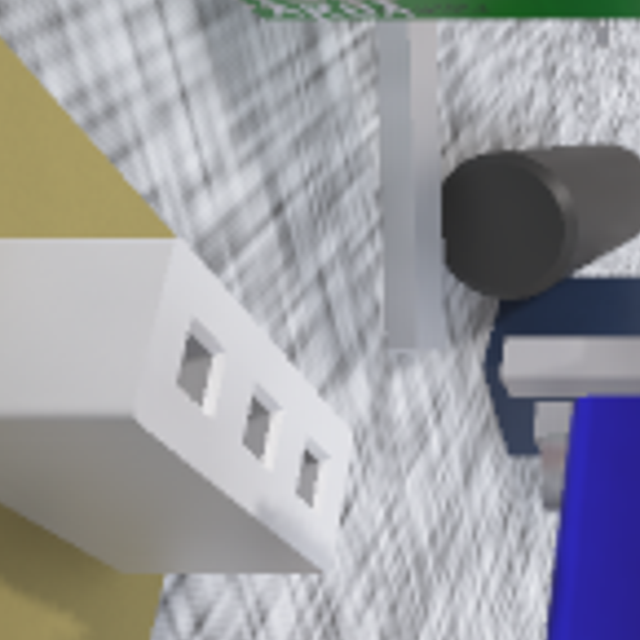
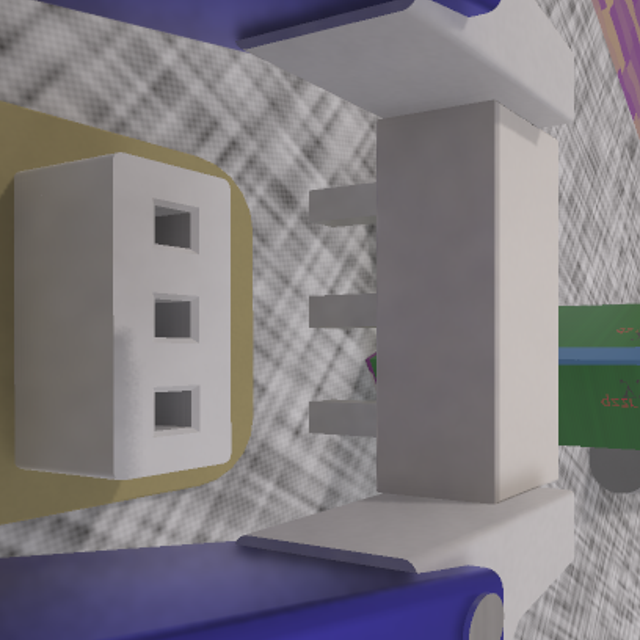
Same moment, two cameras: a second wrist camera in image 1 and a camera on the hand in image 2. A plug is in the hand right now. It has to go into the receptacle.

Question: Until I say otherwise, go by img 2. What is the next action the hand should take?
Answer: It's lined up and straight, so slide it straight in.
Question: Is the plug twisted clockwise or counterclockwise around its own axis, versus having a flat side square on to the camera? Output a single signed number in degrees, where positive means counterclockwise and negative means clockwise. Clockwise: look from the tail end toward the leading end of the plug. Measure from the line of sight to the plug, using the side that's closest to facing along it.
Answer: -4
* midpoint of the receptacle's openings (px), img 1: (263, 427)
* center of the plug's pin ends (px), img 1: (539, 427)
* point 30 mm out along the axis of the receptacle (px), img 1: (594, 427)
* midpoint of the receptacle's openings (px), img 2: (176, 318)
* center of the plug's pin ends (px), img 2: (321, 312)
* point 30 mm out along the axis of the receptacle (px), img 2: (354, 312)
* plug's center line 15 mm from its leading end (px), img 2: (427, 309)
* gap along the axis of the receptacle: 25 mm
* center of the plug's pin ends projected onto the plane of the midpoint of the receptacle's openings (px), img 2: (176, 317)
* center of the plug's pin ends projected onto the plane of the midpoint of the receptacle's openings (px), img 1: (262, 427)
